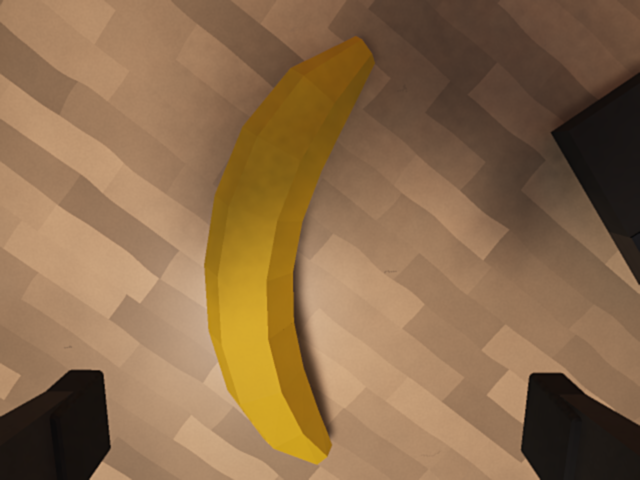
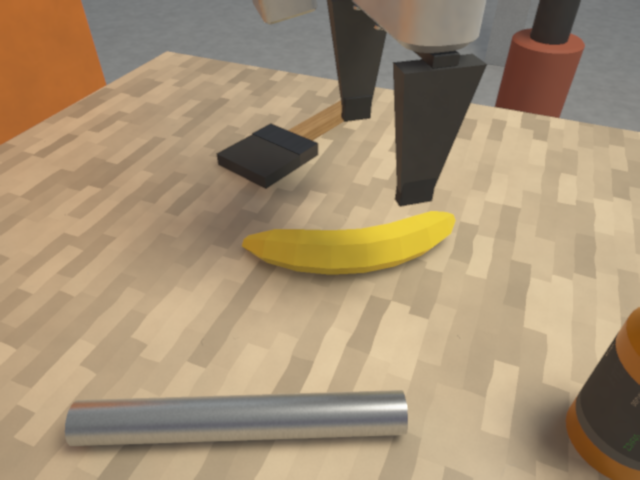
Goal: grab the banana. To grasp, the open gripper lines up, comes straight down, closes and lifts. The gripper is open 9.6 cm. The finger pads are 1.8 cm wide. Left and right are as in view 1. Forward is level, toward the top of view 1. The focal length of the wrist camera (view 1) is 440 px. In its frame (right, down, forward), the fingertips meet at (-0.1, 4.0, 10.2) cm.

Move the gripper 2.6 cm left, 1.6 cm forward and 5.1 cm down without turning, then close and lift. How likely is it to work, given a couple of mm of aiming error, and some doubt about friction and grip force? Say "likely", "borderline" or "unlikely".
borderline

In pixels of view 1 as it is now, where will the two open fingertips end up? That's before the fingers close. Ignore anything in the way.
(97, 279) and (382, 281)

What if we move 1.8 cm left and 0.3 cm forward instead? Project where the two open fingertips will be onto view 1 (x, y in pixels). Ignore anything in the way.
(27, 400) and (445, 402)

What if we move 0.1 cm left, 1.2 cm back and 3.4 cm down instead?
(160, 381) and (468, 383)
